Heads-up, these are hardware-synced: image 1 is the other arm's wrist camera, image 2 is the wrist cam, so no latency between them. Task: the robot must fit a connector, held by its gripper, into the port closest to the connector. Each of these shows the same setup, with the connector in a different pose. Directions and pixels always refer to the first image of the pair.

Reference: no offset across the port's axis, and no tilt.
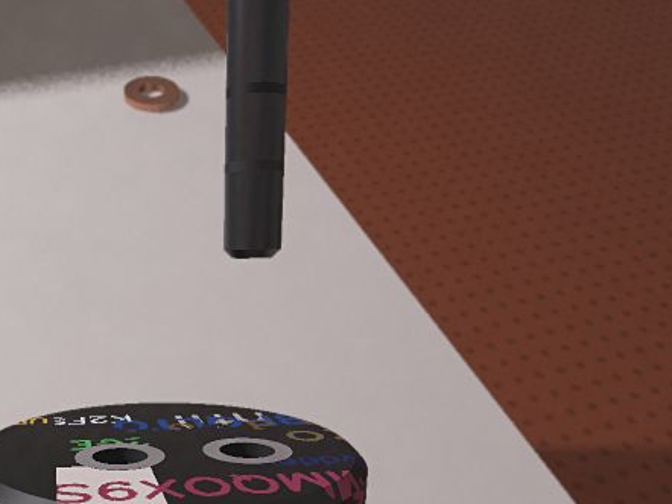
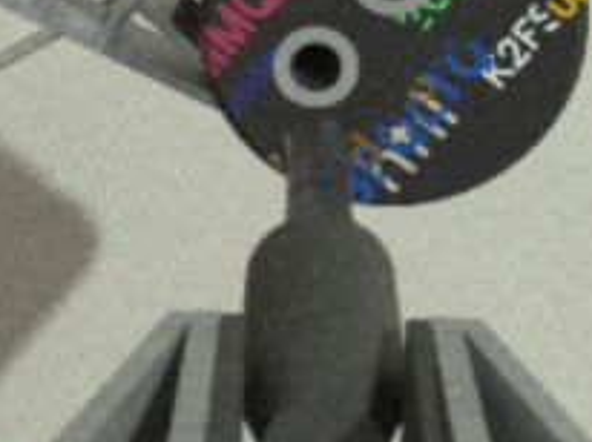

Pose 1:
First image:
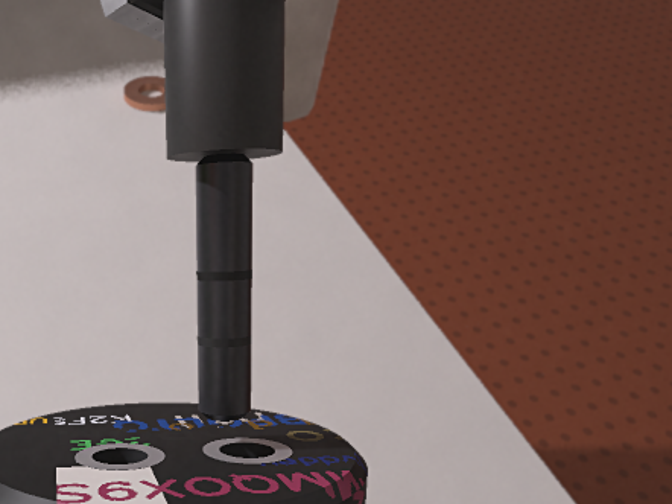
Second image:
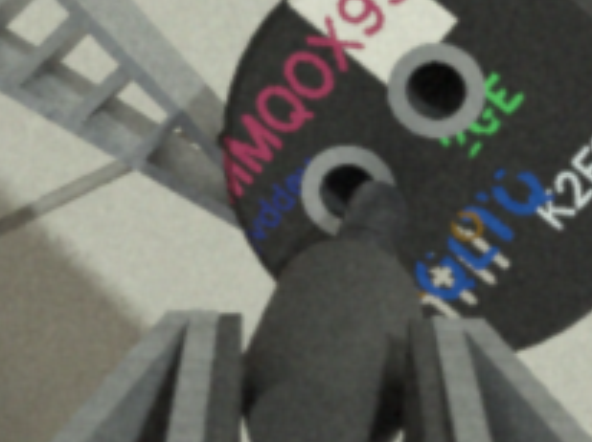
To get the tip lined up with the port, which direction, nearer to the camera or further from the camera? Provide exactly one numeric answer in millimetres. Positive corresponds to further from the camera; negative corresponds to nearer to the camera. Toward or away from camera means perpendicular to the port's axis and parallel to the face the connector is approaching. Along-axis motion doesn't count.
-2.4

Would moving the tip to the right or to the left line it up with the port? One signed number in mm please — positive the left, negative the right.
-2.8

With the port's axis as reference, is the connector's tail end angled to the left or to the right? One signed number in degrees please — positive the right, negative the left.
-1

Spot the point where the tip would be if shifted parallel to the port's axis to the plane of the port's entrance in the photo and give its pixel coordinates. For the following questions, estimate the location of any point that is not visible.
[224, 443]

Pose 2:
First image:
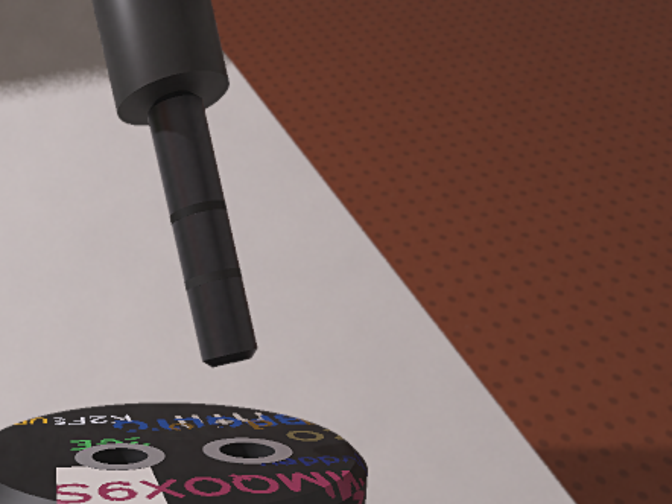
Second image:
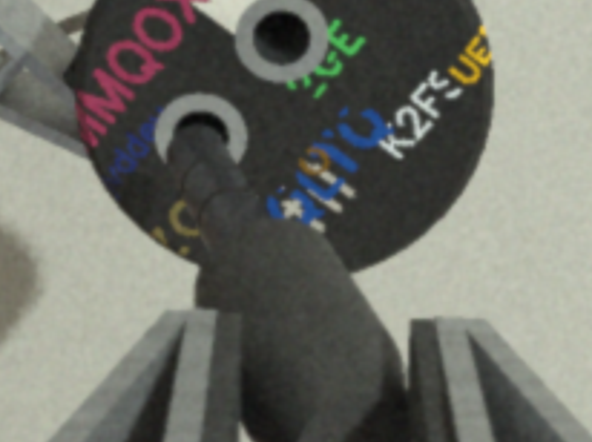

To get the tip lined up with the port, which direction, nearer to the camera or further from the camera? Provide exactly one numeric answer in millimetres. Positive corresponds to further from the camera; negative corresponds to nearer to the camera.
2.5

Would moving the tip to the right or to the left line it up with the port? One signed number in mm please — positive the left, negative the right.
-2.0

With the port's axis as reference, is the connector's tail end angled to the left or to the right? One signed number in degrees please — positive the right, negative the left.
-14

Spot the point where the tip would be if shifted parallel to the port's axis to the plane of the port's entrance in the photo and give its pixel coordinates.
[229, 456]

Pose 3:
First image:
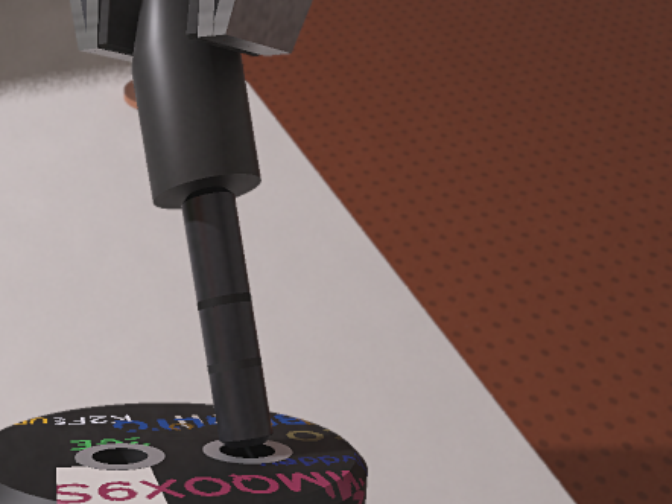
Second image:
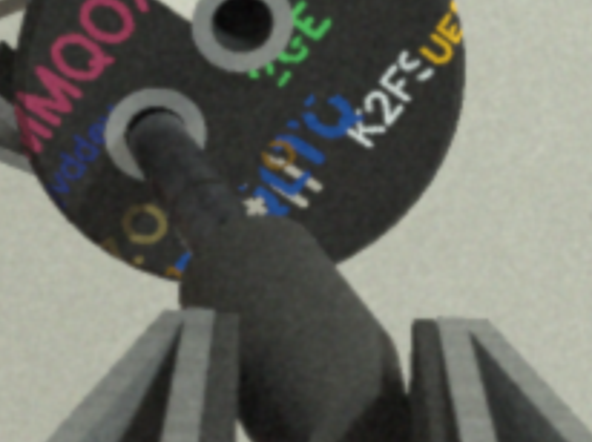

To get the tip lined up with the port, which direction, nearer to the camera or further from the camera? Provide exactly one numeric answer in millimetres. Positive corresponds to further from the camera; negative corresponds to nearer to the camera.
0.0

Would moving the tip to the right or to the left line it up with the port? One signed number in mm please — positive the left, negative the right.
0.0

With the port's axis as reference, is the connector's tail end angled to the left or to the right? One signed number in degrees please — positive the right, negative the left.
-10

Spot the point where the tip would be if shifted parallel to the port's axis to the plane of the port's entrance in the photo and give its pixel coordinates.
[247, 450]

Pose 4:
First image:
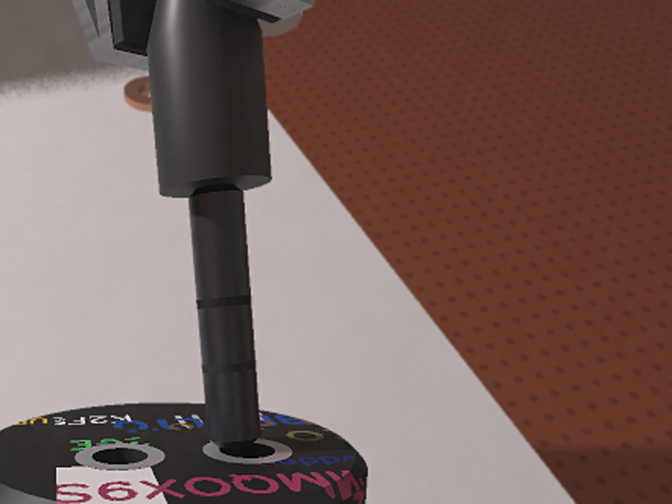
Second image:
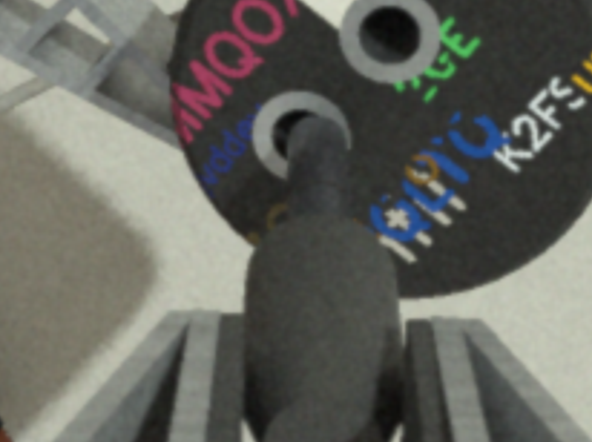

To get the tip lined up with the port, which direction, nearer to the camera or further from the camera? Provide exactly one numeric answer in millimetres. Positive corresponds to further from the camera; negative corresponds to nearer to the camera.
-1.1

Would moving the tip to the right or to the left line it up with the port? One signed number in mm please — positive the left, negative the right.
-1.4

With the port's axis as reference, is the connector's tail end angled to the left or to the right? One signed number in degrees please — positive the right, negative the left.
-6

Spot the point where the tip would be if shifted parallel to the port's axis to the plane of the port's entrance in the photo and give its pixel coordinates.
[234, 447]
